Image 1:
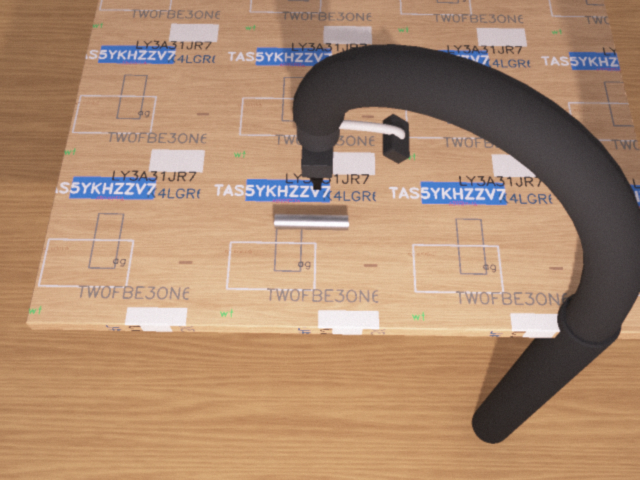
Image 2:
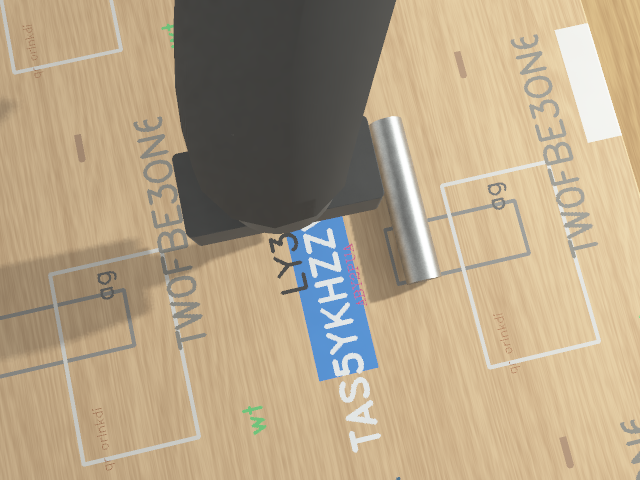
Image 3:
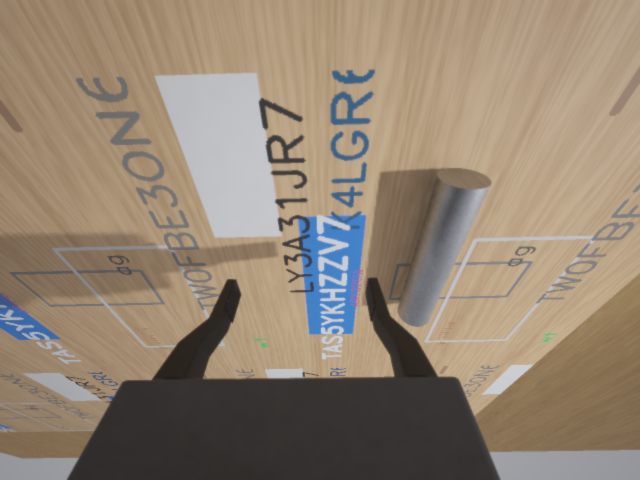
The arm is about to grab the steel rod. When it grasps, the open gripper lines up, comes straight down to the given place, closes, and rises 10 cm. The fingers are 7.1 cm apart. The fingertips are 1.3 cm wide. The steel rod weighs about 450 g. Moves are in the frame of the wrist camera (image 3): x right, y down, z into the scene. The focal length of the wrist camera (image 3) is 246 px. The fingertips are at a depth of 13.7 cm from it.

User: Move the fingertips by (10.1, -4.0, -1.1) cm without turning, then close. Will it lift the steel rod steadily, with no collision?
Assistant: No.
